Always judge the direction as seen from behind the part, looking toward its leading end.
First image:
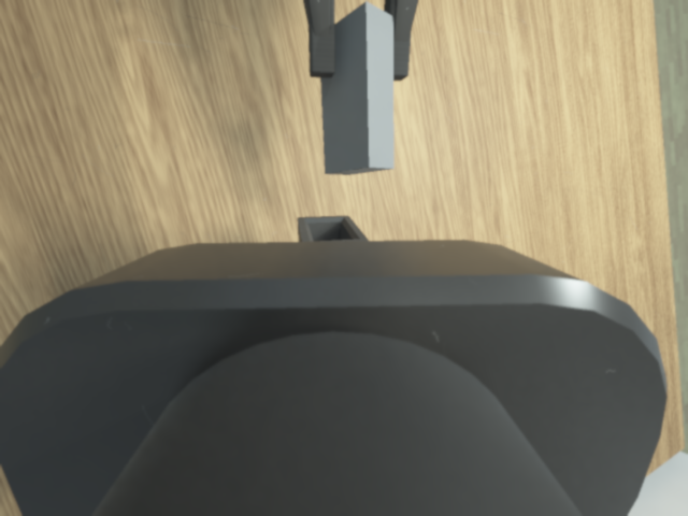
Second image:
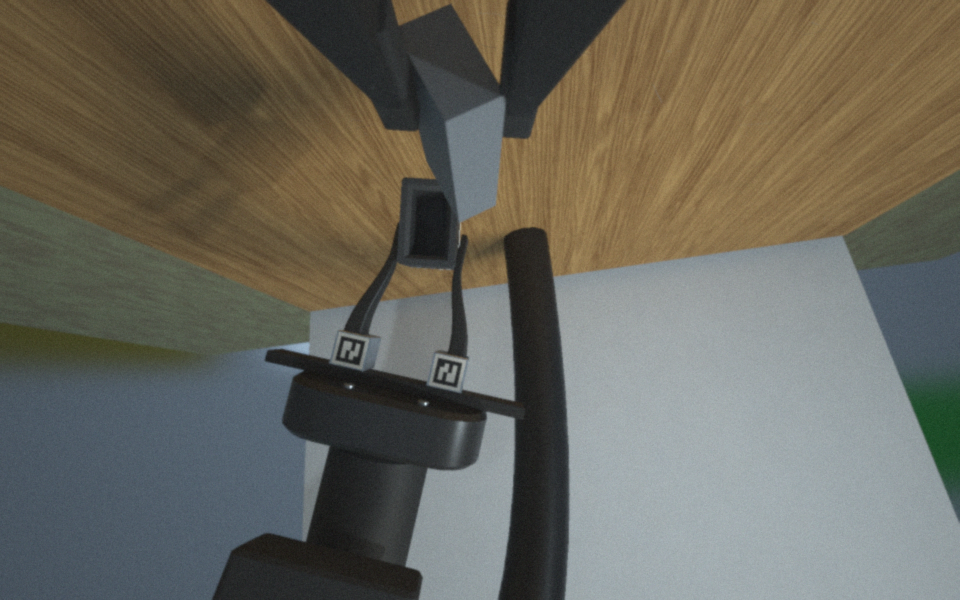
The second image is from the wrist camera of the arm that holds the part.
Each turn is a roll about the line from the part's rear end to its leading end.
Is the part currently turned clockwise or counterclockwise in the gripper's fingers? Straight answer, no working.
Counterclockwise
